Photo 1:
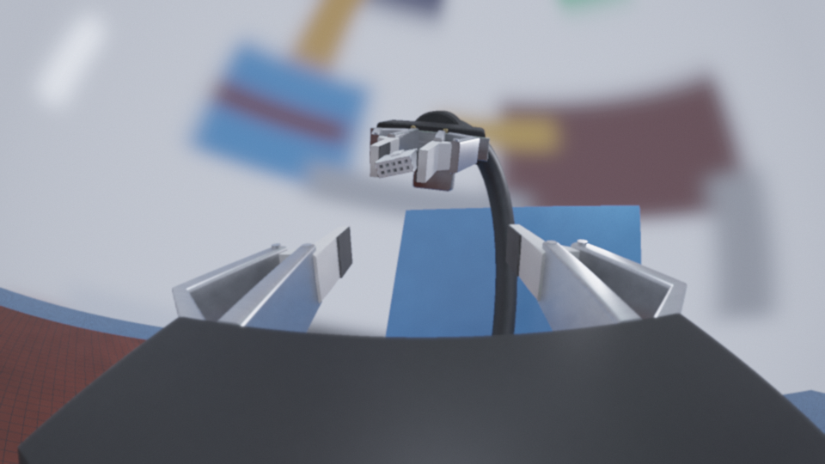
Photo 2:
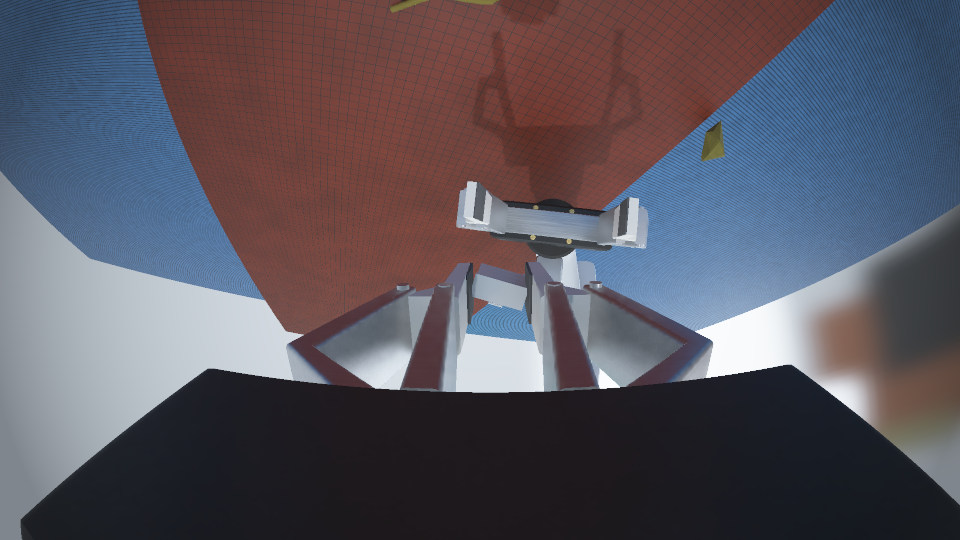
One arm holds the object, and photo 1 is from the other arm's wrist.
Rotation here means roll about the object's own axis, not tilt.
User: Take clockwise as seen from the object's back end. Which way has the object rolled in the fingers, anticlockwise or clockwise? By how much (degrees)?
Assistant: clockwise, 17°

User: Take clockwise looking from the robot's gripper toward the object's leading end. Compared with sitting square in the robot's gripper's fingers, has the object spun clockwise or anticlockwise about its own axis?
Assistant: clockwise

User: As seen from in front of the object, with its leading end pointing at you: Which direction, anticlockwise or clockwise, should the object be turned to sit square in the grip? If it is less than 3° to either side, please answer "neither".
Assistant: clockwise
